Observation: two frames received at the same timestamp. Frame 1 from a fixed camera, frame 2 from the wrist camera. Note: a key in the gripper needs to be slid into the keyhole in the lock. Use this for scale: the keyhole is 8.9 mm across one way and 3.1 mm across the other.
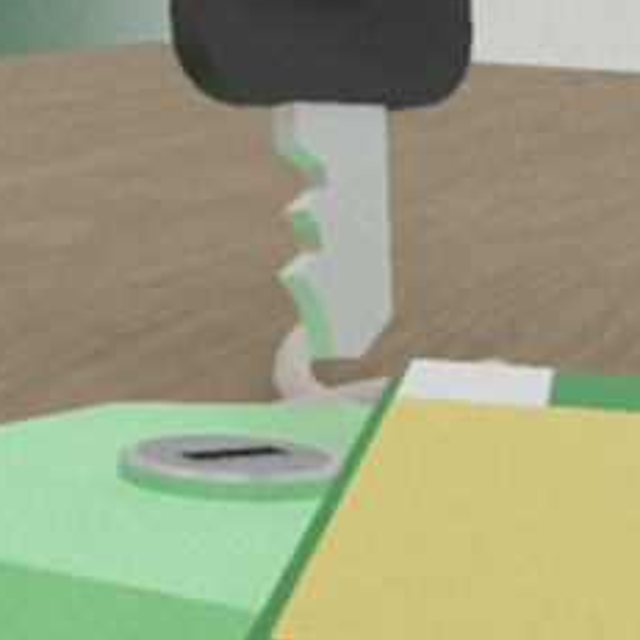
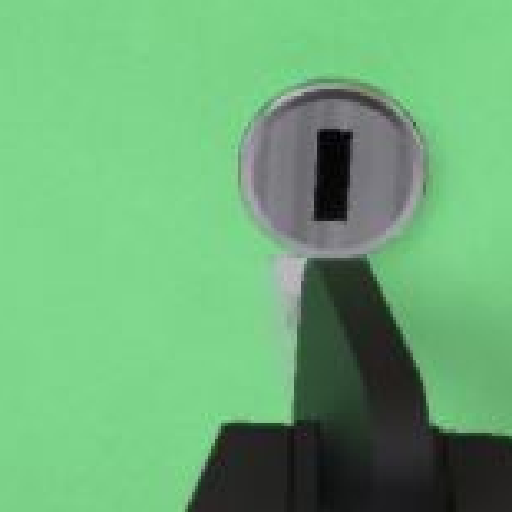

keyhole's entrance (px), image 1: (234, 453)
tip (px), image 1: (336, 357)
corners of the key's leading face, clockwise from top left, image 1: (311, 358), (334, 357), (361, 356), (339, 358)
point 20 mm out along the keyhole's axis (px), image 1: (248, 186)
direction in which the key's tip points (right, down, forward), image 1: [0.03, 1.00, 0.01]
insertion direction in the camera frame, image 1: [-0.05, 0.98, 0.18]
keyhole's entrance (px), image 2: (332, 175)
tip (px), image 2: (278, 268)
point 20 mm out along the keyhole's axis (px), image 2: (333, 272)
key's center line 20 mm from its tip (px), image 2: (322, 392)
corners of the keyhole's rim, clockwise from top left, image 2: (318, 128), (353, 130), (347, 222), (312, 220)
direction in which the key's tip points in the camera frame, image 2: [-0.21, -0.29, 0.93]
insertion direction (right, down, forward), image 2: [-0.02, -0.25, 0.97]
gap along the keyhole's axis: 0.8 cm
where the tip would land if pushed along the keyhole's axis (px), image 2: (281, 232)
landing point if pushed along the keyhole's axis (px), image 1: (330, 459)
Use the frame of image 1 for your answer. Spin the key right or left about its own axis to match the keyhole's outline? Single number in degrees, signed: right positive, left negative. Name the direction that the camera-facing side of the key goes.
0.0
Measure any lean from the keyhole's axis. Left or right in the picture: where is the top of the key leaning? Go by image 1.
Left
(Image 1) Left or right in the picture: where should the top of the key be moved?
Right
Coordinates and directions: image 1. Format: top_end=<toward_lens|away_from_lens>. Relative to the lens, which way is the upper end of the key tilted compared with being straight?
top_end=away_from_lens
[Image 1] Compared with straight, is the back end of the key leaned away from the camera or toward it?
Away from the camera
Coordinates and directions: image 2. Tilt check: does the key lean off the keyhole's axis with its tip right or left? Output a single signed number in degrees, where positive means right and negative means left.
-11.1
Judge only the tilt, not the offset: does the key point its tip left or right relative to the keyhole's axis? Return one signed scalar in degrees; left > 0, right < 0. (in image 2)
11.1
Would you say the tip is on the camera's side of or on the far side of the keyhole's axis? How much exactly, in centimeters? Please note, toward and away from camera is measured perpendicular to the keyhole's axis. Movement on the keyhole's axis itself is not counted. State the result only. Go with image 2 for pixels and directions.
0.6 cm to the far side
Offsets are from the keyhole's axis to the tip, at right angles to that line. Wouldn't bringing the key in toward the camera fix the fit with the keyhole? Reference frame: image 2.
Yes
